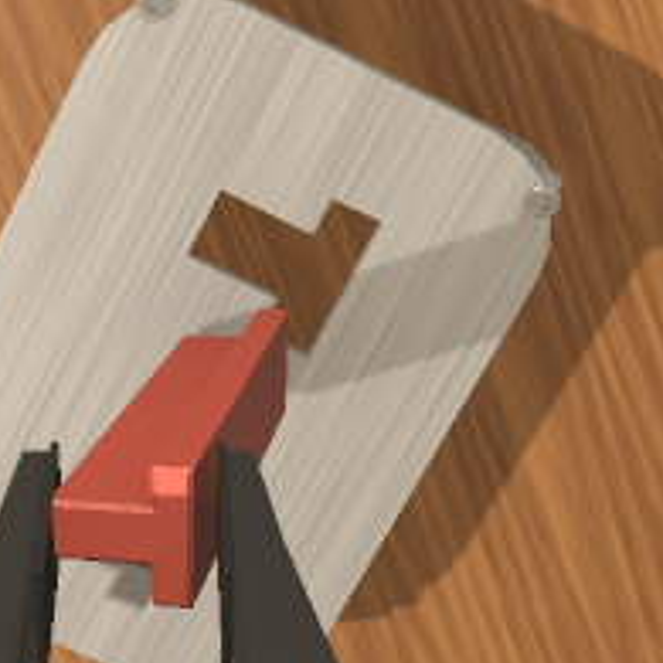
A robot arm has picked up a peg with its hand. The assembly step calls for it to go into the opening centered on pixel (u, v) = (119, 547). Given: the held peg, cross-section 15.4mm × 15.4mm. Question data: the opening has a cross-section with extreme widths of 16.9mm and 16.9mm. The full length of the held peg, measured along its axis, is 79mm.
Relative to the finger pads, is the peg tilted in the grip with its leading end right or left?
right
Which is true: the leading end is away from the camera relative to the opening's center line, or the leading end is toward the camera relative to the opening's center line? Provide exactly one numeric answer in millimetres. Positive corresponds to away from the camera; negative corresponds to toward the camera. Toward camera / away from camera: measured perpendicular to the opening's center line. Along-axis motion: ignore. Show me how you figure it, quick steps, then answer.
Leading end at x=236, y=357, opening at x=119, y=547
Gap along the axis ≈ 3.1 mm
Pushed straight in, it lands at x=236, y=350
Its miss has a component of 203.7 px toward the camera
Scale that way ≈ 5.98 px/mm
Offset = 203.7 / 5.98 = 34.1 mm
Answer: -34.1
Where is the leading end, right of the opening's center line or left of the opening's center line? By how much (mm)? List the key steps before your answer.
Leading end at x=236, y=357, opening at x=119, y=547
Gap along the axis ≈ 3.1 mm
Pushed straight in, it lands at x=236, y=350
Its miss has a component of 104.8 px right
Scale that way ≈ 6.45 px/mm
Offset = 104.8 / 6.45 = 16.2 mm
Answer: right, 16.2 mm
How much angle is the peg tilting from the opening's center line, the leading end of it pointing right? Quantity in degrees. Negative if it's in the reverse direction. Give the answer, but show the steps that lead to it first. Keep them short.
Leading end at x=236, y=357
50 mm back along its center line: x=173, y=453
If it were straight, that would be at x=241, y=490
The difference has a component of 70.3 px left
At about 8.26 px/mm, that's 70.3 / 8.26 = 8.5 mm
Its back end leans asin(8.5 / 50) = 10° that way, so its leading end points right
Answer: 10
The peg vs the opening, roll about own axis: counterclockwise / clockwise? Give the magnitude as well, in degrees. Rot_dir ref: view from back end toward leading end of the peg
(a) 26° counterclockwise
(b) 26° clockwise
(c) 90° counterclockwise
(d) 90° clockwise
a
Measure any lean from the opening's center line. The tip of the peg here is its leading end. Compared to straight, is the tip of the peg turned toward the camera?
No
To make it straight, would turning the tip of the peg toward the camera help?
Yes
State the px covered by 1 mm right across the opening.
6.3
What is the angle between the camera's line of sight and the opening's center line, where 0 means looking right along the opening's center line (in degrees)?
26°
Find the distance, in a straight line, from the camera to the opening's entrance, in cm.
26.3 cm
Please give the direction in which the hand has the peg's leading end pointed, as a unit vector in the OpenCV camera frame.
[0.19, -0.23, 0.95]
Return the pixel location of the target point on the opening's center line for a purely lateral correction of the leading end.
x=118, y=556
